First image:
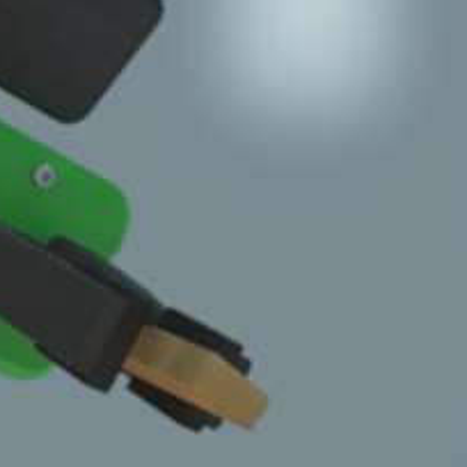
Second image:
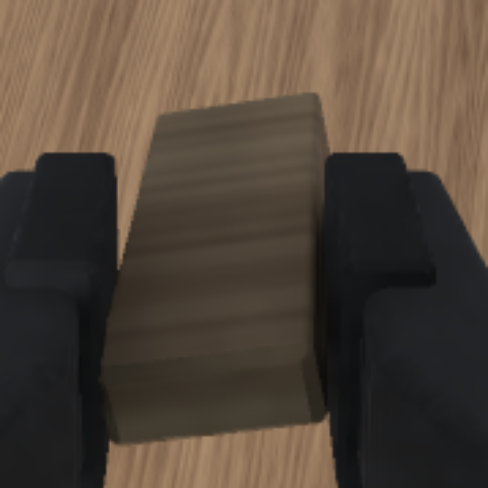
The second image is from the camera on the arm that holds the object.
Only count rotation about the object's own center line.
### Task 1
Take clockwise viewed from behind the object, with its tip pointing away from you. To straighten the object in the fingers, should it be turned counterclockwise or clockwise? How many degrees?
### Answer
Clockwise, 11°
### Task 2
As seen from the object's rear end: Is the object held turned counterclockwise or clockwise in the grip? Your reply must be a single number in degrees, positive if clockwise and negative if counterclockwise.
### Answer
-11
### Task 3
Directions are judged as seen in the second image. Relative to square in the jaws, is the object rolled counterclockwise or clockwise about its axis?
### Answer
Counterclockwise
